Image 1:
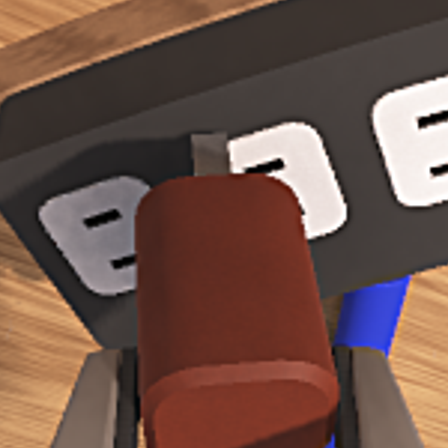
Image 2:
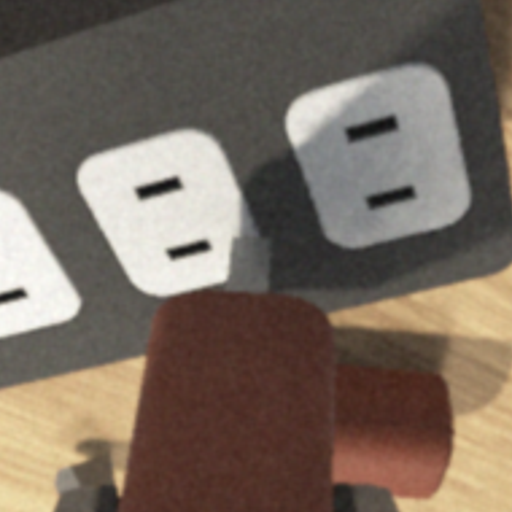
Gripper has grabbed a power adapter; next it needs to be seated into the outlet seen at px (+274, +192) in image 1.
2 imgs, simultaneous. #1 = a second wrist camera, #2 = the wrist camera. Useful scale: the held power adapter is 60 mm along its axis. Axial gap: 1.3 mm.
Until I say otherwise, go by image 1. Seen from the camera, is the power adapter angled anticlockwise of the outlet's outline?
No
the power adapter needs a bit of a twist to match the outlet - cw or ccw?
ccw
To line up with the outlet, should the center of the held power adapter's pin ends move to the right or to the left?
Right
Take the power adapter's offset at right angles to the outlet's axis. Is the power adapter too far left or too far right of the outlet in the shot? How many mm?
Left, 11.7 mm
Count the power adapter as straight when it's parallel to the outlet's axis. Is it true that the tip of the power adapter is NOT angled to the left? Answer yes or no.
no
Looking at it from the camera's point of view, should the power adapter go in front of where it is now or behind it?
behind
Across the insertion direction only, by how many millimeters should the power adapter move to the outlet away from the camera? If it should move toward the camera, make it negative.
+9.5 mm
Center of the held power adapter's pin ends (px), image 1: [209, 163]
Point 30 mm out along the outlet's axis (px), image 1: [288, 310]
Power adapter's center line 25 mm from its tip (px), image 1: [220, 258]
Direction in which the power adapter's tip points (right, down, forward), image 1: [-0.11, -0.73, 0.68]
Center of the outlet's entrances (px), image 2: [174, 220]
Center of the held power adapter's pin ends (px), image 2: [251, 269]
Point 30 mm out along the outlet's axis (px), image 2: [159, 355]
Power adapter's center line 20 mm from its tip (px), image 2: [242, 358]
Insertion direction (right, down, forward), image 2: [0.02, -0.76, 0.65]
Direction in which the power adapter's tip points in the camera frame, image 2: [0.07, -0.77, 0.63]
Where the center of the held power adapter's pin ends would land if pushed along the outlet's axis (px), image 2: [251, 264]
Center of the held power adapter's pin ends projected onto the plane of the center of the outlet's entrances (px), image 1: [209, 159]
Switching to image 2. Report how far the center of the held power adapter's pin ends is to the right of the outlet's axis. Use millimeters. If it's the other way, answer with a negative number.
+12.8
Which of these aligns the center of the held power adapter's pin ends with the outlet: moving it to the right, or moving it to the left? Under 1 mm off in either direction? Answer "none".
Left
